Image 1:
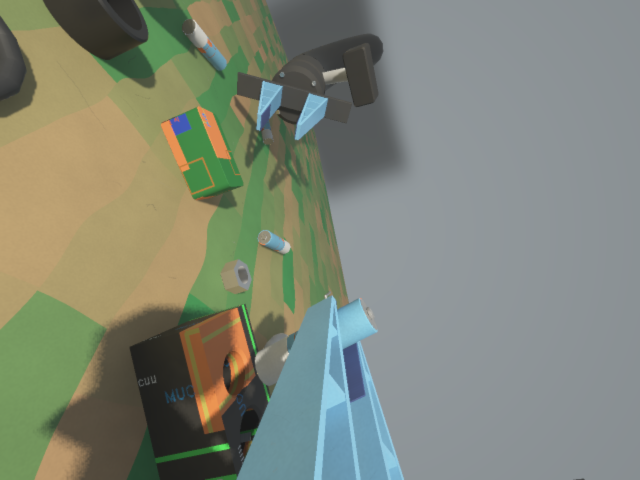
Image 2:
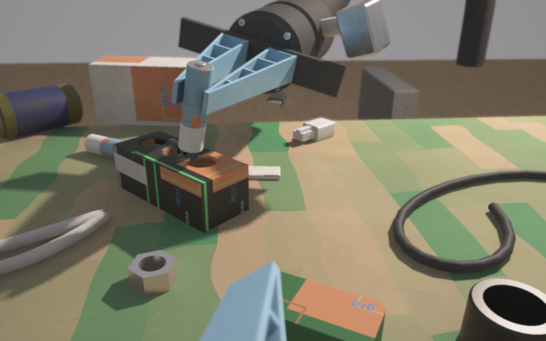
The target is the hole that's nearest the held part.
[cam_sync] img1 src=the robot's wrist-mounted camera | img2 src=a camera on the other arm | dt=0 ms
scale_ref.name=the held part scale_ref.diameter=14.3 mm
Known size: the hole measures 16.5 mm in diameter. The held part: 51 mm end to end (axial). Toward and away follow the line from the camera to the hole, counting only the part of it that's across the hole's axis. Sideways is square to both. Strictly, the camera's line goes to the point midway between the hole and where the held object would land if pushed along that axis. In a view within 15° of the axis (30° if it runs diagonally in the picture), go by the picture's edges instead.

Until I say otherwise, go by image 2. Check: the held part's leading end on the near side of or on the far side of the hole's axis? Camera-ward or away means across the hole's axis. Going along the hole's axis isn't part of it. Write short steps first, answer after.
Image 2: tip at [190, 147], hole at [202, 161]
Image 1: tip at [265, 367], hole at [236, 371]
Let g be the gap along the axis, d the offset away from image 2's camera, and s the offset to the right in image 2
s ≈ -6.0 mm
In image 2 it looks 8.5 mm out along the axis: 0.92 g + 0.39 d = 8.5
In image 1 it looks 1.2 mm across the axis (down is positive): 0.94 d - 0.34 s = 1.2
Solving: g = 9.6 mm, d = -0.9 mm
So: Near side
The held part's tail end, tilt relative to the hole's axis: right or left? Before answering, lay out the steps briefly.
Tip at [190, 147]
50 mm back along its center line: [200, 64]
If it were straight, that would be at [184, 60]
The difference has a component of 15.3 px right
At about 1.91 px/mm, that's 15.3 / 1.91 = 8.0 mm
Its tail end leans asin(8.0 / 50) = 9° that way, so its tip points left
So: Right
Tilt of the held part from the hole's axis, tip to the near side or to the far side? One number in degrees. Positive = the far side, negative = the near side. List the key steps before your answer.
If it were straight, the held part would be seen about 69° from end-on
It's seen about 60° from end-on
Its tail end leans 69 - 60 = 9° to the near side, so its tip points to the far side
So: 9
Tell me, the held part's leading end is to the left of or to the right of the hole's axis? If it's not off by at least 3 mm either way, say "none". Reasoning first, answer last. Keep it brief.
Tip at [190, 147], hole at [202, 161]
Gap along the axis ≈ 9.6 mm
Pushed straight in, it lands at [191, 162]
Its miss has a component of 10.3 px left
Scale that way ≈ 1.72 px/mm
Offset = 10.3 / 1.72 = 6.0 mm
So: Left
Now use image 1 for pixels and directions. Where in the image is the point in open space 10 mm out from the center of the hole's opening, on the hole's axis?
[259, 366]
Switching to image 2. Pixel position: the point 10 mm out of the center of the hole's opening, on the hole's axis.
[201, 145]
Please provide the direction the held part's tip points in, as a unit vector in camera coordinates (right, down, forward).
[-0.20, 0.84, 0.51]
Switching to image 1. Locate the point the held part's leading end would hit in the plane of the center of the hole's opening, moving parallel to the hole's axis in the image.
[245, 372]
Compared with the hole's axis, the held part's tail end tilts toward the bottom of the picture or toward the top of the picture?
Up
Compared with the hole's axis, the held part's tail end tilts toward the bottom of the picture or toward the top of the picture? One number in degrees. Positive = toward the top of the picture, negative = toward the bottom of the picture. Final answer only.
11
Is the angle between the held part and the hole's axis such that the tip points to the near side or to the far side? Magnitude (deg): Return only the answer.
6 degrees to the far side
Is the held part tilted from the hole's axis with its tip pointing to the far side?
Yes
